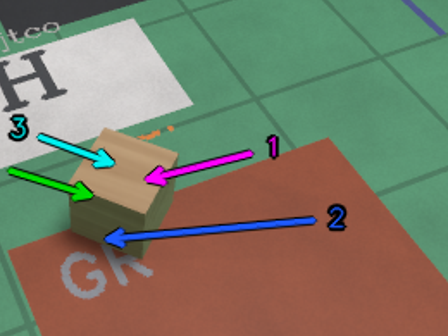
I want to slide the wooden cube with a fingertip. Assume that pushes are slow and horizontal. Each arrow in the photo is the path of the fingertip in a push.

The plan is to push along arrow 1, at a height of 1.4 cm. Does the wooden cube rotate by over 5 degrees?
No.

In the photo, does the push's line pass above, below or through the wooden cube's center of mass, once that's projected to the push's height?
Through it

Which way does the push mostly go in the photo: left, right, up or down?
left

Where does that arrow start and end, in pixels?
From (250, 153) to (148, 179)
